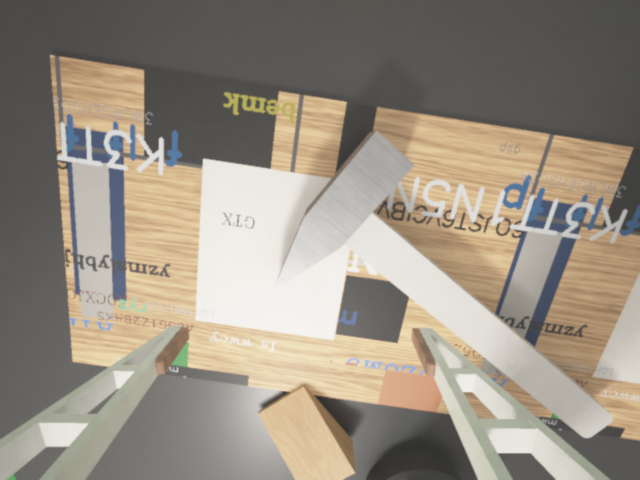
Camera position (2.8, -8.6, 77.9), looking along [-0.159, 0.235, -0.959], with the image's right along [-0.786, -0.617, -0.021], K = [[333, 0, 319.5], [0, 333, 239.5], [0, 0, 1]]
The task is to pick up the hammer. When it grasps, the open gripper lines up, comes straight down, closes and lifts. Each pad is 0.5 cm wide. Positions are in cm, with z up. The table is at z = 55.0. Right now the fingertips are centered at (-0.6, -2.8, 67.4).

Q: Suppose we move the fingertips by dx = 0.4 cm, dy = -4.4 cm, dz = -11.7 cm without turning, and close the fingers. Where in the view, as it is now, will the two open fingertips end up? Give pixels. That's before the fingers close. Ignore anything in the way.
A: (288, 187) and (408, 187)

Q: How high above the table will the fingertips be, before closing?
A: 0.6 cm

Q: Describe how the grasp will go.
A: It swings in the fingers, since they grip too far from its center of mass.

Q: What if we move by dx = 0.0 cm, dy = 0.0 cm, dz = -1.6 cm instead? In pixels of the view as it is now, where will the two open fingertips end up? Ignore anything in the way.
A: (205, 310) and (401, 311)

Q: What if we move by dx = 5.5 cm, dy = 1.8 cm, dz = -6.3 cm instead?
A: (130, 233) and (280, 233)
